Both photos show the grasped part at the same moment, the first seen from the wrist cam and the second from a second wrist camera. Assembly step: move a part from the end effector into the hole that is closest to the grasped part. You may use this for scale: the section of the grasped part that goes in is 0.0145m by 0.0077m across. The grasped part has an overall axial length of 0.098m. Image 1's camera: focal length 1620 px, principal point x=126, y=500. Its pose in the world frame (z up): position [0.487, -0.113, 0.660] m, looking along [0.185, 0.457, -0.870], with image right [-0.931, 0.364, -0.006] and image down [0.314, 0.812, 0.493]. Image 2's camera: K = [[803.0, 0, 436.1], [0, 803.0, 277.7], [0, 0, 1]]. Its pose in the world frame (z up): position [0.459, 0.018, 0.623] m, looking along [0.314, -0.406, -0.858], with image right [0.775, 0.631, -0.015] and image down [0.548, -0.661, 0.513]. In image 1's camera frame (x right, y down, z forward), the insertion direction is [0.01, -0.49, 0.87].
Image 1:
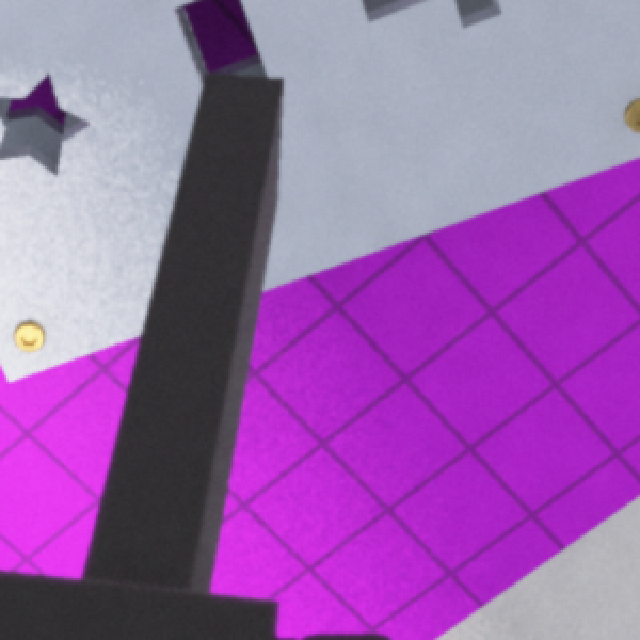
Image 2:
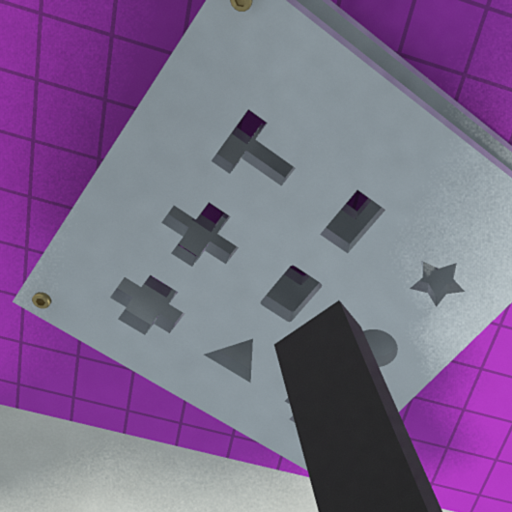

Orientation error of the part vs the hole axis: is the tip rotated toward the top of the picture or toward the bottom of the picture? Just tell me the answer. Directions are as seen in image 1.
Up
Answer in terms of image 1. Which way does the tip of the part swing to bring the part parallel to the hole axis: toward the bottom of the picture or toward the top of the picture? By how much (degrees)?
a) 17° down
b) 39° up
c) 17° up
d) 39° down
a
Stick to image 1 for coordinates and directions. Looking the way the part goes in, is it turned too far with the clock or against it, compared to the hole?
With it
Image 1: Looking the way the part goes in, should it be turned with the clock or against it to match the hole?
Against it
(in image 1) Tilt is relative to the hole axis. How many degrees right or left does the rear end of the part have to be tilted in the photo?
9° right.
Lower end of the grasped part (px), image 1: x=242, y=139
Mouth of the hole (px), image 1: x=225, y=53
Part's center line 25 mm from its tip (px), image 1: x=210, y=295
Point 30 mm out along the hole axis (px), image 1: x=237, y=123
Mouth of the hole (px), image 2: x=352, y=222
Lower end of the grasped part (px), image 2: x=318, y=335
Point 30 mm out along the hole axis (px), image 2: x=336, y=290
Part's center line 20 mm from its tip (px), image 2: x=341, y=400
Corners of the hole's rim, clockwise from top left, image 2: x=357, y=189, x=385, y=209, x=347, y=253, x=319, y=234
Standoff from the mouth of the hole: 44 mm
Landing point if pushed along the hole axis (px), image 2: x=344, y=227
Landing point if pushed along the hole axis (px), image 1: x=222, y=34
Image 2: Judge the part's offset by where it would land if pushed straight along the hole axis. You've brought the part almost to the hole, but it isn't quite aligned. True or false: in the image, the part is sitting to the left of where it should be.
True
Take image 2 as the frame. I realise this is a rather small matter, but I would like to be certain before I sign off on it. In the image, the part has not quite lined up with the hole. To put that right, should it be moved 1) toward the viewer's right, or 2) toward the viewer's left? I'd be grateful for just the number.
1
